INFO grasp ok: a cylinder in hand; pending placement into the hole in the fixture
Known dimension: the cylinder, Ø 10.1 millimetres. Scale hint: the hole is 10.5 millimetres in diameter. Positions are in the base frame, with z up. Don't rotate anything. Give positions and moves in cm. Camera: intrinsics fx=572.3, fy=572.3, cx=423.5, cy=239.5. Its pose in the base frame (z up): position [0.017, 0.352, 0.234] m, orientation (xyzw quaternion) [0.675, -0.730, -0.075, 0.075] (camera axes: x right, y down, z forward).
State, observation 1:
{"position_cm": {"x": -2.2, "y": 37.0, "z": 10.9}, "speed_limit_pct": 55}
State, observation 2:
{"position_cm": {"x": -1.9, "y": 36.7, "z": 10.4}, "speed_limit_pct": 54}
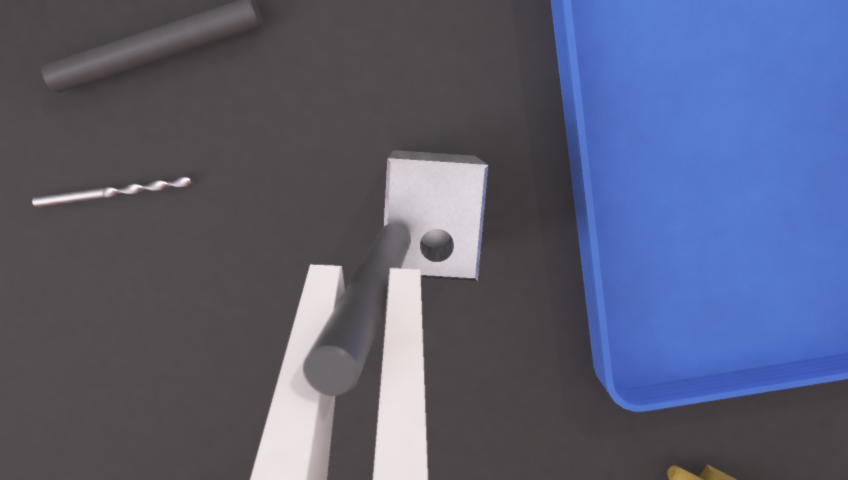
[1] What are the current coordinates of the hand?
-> {"x": -1.9, "y": 36.7, "z": 10.4}
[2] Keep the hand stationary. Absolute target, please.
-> {"x": -1.9, "y": 36.7, "z": 10.4}
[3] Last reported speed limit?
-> 54%
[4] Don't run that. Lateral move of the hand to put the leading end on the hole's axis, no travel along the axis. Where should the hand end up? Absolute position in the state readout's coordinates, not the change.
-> {"x": -2.3, "y": 35.4, "z": 10.4}
